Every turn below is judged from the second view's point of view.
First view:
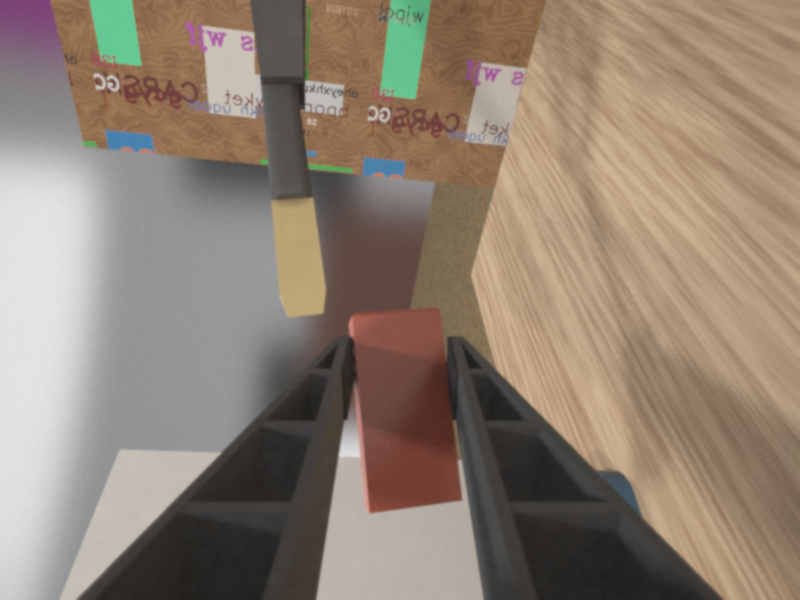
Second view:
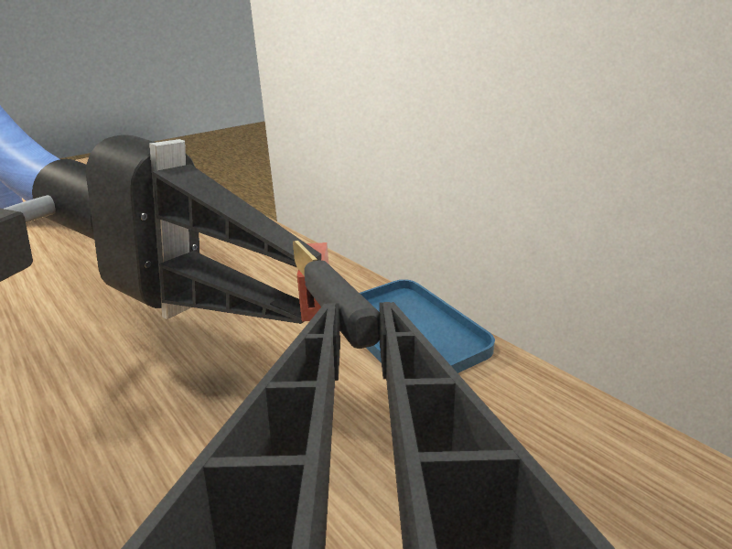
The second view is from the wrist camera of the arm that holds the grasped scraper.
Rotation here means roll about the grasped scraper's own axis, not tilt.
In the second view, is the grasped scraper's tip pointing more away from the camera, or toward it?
Away
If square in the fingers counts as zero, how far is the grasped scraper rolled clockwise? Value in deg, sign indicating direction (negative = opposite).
-2.2
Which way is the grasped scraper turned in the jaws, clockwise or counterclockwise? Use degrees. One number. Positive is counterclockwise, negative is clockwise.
2.2
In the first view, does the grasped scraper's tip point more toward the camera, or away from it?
Toward
